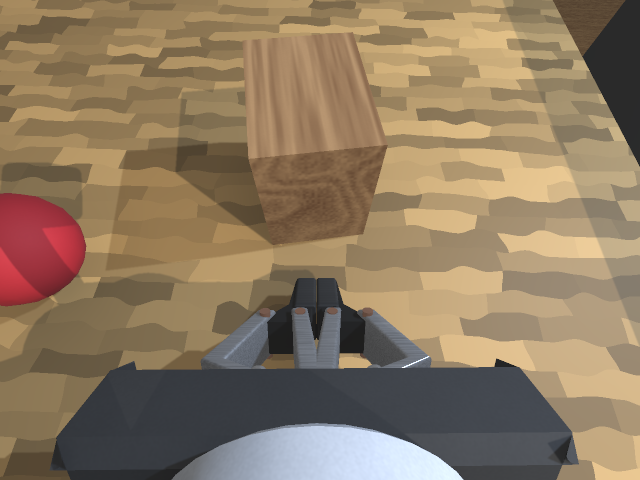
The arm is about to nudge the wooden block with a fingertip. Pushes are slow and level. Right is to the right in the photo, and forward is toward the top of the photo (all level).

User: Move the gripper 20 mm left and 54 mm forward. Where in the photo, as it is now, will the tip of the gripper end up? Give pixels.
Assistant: [284, 208]

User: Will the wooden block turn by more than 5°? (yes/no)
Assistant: yes

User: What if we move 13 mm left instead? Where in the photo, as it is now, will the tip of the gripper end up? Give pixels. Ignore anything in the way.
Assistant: [291, 293]

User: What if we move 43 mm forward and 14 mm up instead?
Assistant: [316, 210]

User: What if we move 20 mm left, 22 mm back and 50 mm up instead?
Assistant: [262, 310]
